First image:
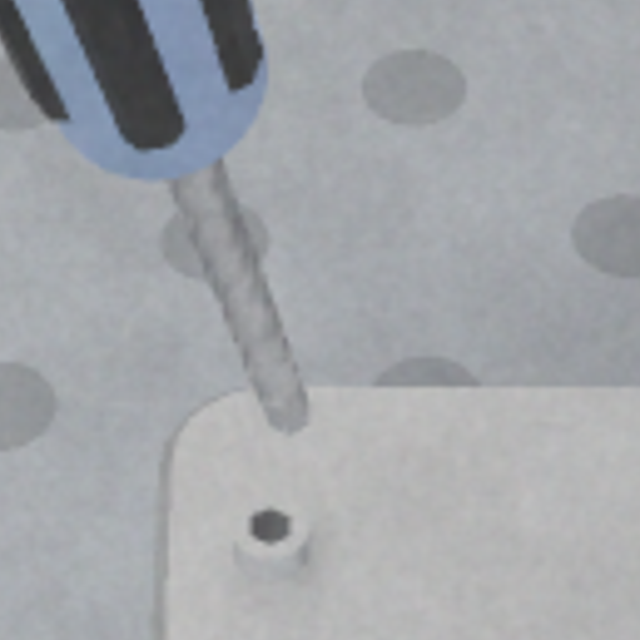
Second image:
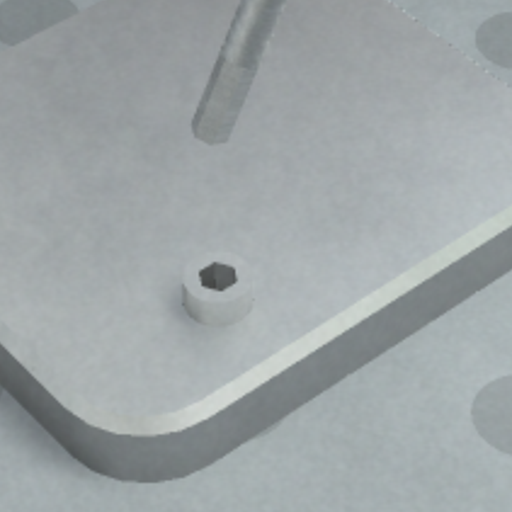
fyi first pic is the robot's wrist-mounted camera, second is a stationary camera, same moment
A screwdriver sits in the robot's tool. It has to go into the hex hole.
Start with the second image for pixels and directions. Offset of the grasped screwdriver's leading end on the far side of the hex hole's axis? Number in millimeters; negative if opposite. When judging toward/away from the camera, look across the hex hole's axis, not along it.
2.3

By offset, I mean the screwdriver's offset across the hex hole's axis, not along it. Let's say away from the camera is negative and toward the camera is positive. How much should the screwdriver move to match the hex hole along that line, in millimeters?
+2.3 mm

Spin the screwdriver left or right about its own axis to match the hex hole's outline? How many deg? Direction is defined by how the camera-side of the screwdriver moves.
0°

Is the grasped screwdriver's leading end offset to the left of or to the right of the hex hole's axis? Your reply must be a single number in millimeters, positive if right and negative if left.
-0.5

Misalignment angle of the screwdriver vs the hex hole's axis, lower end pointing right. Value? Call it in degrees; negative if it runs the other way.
-21

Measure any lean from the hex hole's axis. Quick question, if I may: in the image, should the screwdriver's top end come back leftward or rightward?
It should come back 21° leftward.

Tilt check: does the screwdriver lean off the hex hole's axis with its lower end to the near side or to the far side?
near side

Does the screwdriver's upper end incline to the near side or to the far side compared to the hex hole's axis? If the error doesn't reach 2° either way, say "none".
far side

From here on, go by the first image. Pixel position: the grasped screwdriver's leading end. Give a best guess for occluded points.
[289, 414]

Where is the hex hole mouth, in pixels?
[270, 526]

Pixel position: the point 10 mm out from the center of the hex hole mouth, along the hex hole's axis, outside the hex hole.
[268, 463]

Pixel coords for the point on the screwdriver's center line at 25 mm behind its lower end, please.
[257, 331]

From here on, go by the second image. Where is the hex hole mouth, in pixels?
[218, 276]

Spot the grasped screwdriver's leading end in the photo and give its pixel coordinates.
[208, 135]

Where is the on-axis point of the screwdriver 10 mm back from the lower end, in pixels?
[240, 56]

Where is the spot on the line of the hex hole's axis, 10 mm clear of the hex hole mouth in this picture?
[215, 210]

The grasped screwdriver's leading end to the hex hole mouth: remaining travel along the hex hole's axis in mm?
18.7 mm

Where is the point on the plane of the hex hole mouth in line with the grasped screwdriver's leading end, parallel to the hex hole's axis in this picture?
[212, 262]

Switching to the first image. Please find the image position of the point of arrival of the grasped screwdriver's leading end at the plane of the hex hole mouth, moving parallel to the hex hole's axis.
[291, 534]
